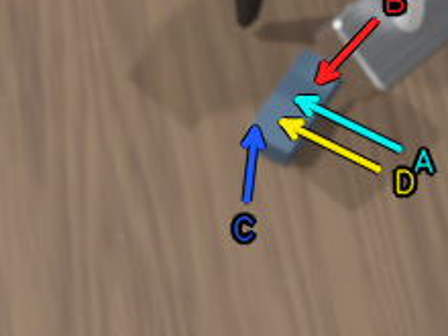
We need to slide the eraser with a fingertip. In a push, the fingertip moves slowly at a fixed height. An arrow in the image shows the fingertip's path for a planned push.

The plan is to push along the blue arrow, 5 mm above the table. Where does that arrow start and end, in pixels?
From [246, 200] to [255, 129]

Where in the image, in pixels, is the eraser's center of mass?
[295, 107]

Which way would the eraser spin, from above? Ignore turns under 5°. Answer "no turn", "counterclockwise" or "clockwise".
clockwise
